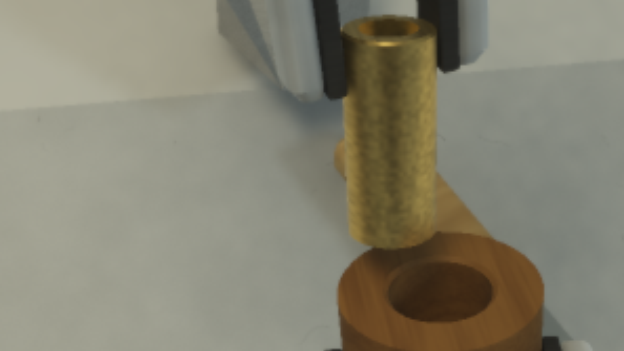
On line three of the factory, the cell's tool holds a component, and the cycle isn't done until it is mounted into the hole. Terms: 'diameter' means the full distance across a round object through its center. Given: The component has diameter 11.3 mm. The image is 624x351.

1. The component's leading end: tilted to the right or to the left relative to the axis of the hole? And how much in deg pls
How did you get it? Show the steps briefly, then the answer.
Leading end at (392, 228)
20 mm back along its center line: (389, 78)
If it were straight, that would be at (383, 84)
The difference has a component of 5.6 px to the right
At about 8.44 px/mm, that's 5.6 / 8.44 = 0.7 mm
Its tail end leans asin(0.7 / 20) = 2° that way, so its leading end points to the left
So: Left, 2°
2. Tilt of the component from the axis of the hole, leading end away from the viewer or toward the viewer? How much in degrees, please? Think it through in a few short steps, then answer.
If it were straight, the component would be seen about 58° from end-on
It's seen about 63° from end-on
Its tail end leans 63 - 58 = 5° away from the viewer, so its leading end points toward the viewer
So: Toward, 5°
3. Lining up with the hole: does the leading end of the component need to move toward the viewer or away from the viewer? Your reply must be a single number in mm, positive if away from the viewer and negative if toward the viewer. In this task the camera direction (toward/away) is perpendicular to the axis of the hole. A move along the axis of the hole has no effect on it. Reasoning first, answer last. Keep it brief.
Leading end at (392, 228), hole at (440, 287)
Gap along the axis ≈ 6.1 mm
Pushed straight in, it lands at (394, 266)
Its miss has a component of 22.9 px away from the viewer
Scale that way ≈ 4.41 px/mm
Offset = 22.9 / 4.41 = 5.2 mm
So: -5.2
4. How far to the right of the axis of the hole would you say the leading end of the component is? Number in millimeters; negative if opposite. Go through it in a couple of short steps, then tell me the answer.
Leading end at (392, 228), hole at (440, 287)
Gap along the axis ≈ 6.1 mm
Pushed straight in, it lands at (394, 266)
Its miss has a component of 44.7 px to the left
Scale that way ≈ 7.65 px/mm
Offset = 44.7 / 7.65 = 5.8 mm
So: -5.8
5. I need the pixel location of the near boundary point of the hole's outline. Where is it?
(442, 319)
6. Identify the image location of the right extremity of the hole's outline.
(492, 285)
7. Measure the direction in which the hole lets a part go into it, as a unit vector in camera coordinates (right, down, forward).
[0.02, 0.80, 0.59]
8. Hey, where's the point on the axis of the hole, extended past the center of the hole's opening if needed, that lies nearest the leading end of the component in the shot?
(439, 248)
